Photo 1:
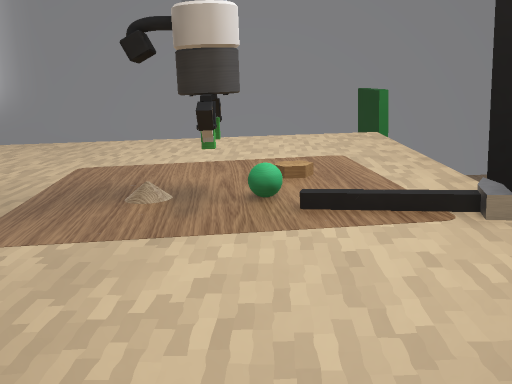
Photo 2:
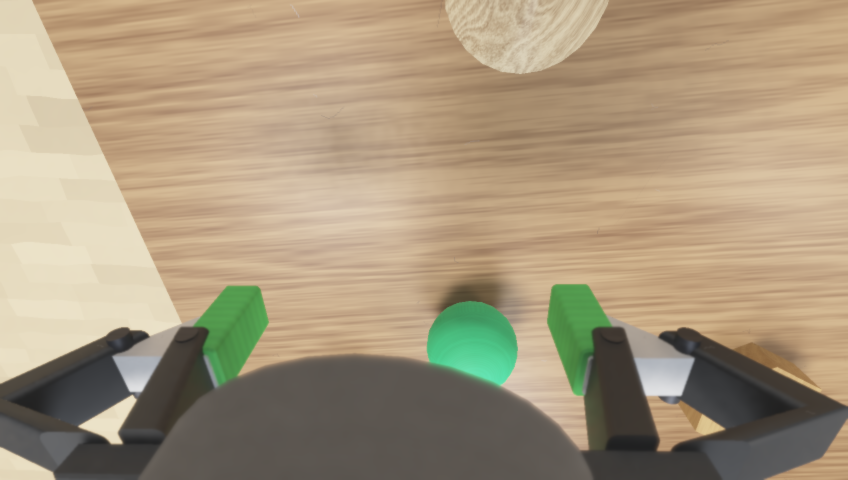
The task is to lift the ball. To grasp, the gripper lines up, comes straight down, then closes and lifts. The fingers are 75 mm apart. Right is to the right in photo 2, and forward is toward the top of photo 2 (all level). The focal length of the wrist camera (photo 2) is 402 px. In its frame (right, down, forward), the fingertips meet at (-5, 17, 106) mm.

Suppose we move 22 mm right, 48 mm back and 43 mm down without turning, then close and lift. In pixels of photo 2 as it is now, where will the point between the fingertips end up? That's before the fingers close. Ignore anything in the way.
(468, 338)

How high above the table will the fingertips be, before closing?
20 mm

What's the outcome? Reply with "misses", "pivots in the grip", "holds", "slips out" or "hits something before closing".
holds

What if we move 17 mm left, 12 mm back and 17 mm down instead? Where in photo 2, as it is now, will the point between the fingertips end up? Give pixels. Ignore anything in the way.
(356, 302)

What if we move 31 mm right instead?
(523, 307)

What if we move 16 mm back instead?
(406, 350)

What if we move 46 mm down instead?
(414, 229)

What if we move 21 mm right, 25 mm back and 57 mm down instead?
(468, 273)
